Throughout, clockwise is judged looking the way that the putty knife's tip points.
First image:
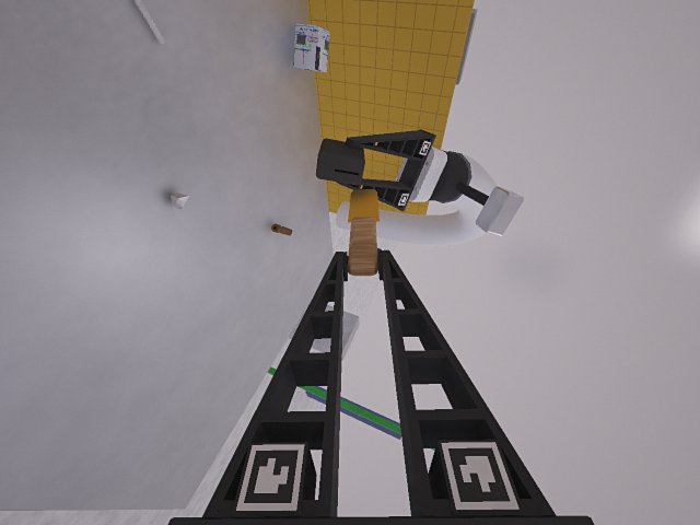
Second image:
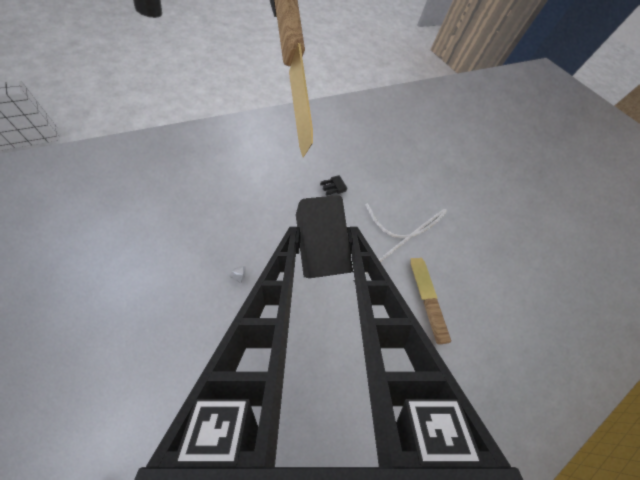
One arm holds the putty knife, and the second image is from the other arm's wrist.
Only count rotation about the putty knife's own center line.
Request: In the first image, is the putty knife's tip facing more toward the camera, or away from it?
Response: away
